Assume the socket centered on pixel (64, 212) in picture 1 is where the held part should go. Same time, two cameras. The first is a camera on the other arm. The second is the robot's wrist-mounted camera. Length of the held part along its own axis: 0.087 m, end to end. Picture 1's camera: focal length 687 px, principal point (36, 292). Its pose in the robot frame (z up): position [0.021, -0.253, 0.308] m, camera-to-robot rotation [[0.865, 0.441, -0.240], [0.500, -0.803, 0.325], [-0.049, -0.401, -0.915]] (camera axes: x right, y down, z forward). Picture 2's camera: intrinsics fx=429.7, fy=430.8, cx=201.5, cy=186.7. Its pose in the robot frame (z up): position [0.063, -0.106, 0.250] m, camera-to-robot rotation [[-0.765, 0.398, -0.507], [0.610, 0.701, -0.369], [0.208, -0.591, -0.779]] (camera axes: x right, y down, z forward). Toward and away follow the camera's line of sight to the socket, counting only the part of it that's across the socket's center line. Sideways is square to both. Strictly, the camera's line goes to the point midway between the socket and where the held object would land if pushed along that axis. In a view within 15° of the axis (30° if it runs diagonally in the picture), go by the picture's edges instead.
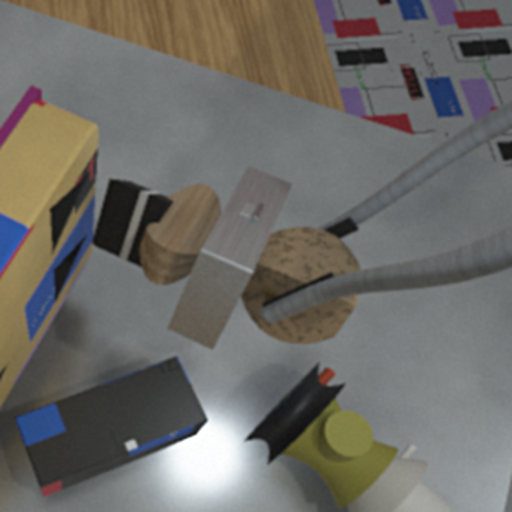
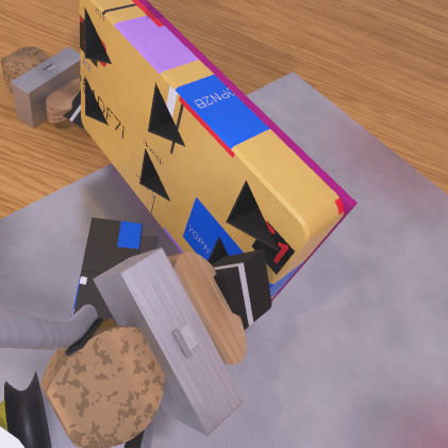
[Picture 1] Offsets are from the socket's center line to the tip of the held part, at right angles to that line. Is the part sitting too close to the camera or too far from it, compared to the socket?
Too far

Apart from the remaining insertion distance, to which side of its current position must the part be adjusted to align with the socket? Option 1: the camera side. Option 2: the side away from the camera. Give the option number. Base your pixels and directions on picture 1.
1

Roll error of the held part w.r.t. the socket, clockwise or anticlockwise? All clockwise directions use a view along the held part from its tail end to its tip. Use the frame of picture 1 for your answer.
clockwise

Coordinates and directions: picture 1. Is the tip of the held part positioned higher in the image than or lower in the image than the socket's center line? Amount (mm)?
higher, 10 mm

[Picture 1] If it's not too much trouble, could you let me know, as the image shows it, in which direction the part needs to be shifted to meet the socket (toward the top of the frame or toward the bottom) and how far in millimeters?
Toward the bottom of the frame, 10 mm

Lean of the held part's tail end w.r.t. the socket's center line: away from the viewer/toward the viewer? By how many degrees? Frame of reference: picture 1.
0°

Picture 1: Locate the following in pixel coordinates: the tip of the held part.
(109, 200)

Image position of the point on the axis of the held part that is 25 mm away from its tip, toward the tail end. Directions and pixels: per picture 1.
(174, 229)

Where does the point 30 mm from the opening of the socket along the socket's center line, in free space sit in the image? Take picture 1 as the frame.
(144, 250)

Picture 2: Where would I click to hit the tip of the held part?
(253, 270)

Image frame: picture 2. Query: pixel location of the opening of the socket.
(249, 218)

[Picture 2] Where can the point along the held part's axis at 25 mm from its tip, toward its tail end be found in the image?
(208, 303)

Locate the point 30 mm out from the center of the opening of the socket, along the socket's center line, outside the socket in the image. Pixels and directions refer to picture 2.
(193, 252)

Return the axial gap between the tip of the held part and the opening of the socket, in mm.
9 mm

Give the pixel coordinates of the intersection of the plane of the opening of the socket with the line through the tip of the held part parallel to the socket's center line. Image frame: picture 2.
(268, 259)

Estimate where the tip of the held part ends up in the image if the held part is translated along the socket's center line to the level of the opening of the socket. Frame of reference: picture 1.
(87, 190)
